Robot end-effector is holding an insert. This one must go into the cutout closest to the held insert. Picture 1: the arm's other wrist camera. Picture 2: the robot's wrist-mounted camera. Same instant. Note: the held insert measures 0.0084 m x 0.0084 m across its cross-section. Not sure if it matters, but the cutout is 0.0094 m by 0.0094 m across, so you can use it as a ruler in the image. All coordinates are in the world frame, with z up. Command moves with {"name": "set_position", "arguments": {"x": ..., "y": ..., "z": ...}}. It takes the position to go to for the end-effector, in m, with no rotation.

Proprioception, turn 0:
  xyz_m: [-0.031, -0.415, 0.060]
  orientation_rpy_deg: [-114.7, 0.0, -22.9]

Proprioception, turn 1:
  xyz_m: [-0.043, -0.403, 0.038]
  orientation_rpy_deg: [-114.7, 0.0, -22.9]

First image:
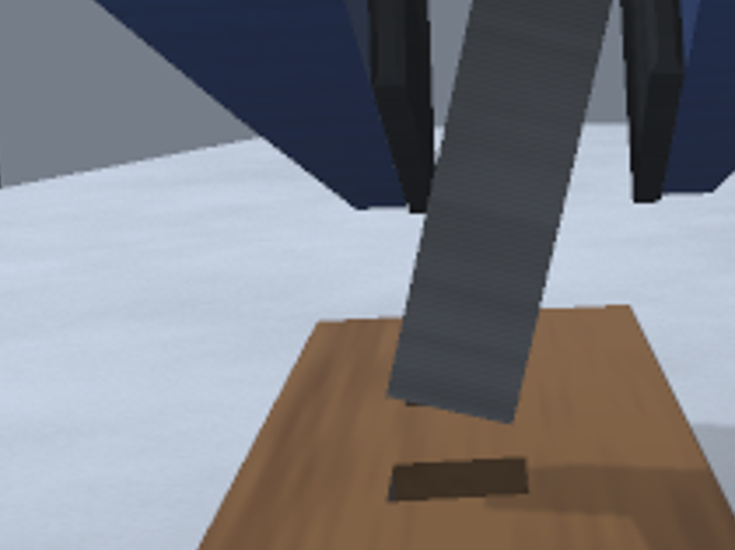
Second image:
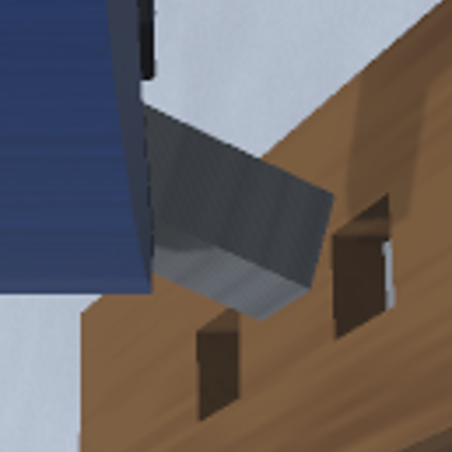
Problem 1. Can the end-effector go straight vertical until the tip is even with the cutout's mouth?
{"name": "set_position", "arguments": {"x": -0.043, "y": -0.403, "z": 0.032}}
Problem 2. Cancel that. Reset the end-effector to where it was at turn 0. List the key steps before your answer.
Now at [-0.043, -0.403, 0.038]
Move by [0.012, -0.012, 0.022]
x: -0.043 + 0.012 = -0.031
y: -0.403 - 0.012 = -0.415
z: 0.038 + 0.022 = 0.060
Answer: {"name": "set_position", "arguments": {"x": -0.031, "y": -0.415, "z": 0.060}}
